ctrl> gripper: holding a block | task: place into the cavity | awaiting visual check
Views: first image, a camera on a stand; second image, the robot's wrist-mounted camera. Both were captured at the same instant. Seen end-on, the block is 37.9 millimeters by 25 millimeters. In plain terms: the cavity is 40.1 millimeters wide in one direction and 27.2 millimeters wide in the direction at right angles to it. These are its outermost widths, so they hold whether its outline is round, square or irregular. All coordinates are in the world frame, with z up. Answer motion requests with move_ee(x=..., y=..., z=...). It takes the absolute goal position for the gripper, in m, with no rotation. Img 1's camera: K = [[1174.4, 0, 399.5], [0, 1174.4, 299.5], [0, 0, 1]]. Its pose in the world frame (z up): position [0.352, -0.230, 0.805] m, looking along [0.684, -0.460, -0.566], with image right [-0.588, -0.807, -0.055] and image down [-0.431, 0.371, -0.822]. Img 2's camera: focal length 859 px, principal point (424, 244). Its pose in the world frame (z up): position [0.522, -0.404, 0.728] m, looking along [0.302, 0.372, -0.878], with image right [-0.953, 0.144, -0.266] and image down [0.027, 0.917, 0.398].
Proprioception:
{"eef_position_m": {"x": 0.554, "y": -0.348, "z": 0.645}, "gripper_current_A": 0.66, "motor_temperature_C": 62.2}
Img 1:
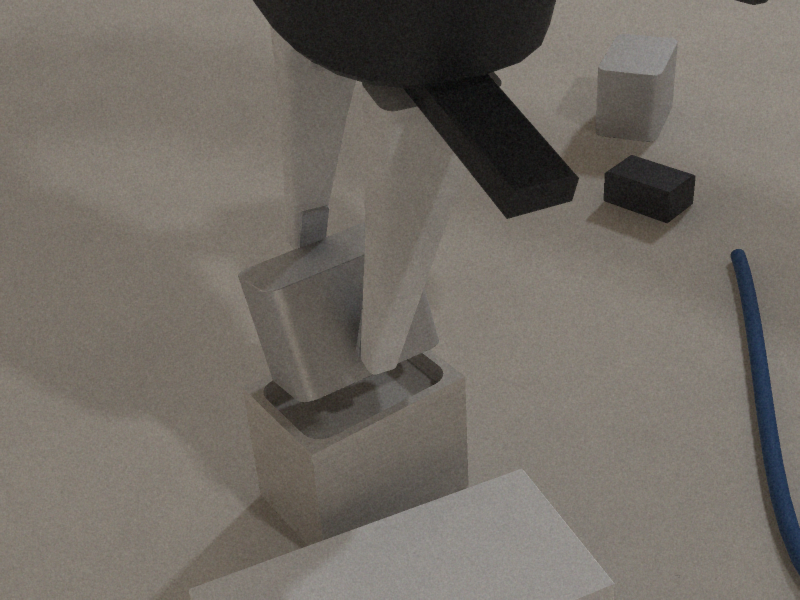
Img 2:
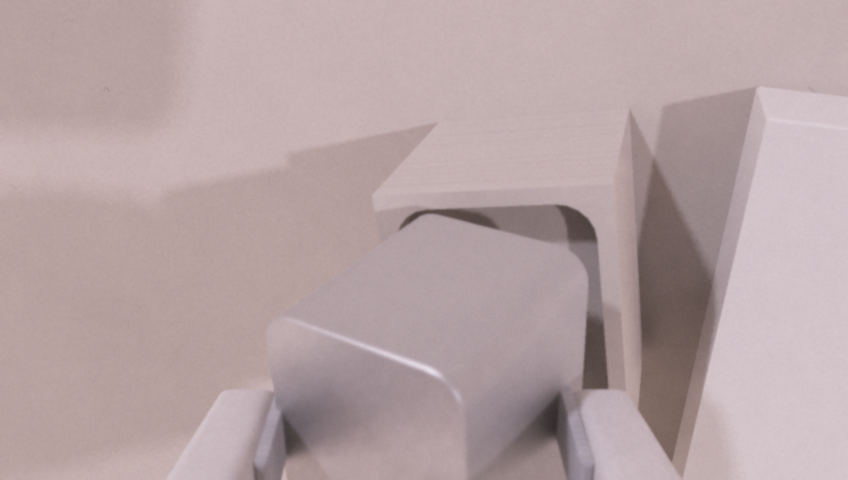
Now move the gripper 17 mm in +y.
move_ee(x=0.554, y=-0.331, z=0.645)
